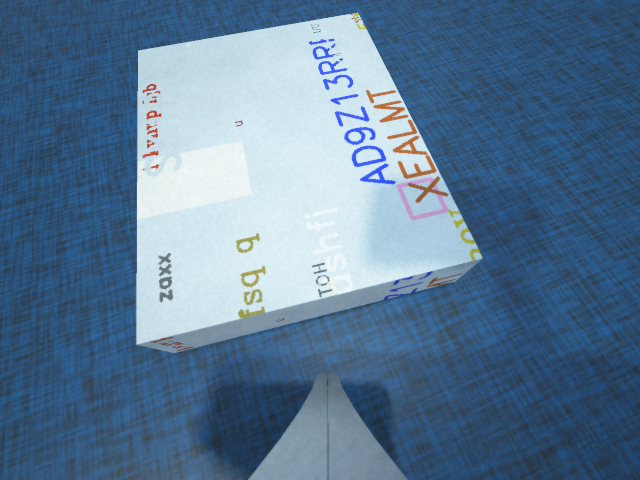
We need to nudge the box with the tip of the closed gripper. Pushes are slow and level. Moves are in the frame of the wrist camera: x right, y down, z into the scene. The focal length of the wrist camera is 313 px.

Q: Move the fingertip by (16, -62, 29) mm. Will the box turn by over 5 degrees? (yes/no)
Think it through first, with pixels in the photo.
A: The push goes from (327, 382) to (365, 194).
In the photo, it goes mostly up.
The center of mass is at (281, 155). Projected to the push's height, it's at (280, 151).
The push's line passes right of the center of mass.
Pushing up, right of the center of mass, turns it counterclockwise.
Answer: yes
